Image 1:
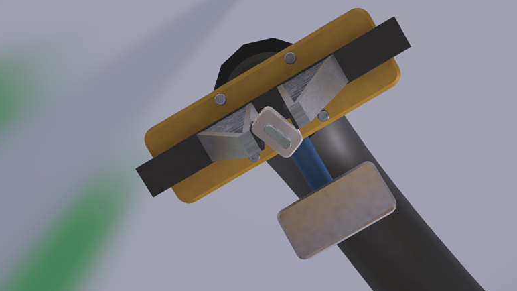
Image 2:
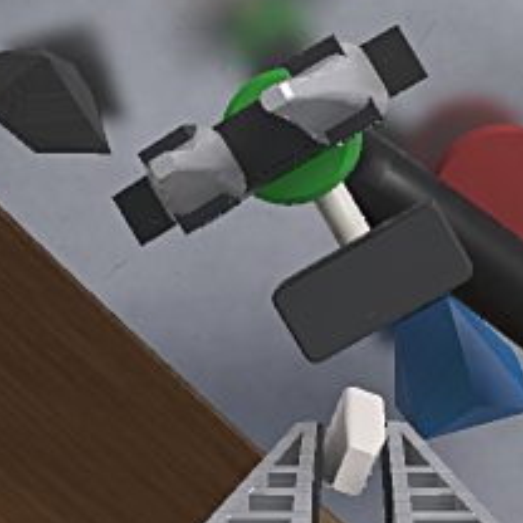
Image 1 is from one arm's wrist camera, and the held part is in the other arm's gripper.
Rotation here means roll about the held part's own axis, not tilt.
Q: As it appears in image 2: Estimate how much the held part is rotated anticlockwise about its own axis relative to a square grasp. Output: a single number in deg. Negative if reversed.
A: -21
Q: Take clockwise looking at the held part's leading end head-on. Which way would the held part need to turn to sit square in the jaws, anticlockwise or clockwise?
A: clockwise
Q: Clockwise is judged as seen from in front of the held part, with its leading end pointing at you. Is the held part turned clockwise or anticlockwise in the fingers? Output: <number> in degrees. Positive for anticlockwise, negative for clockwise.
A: +21
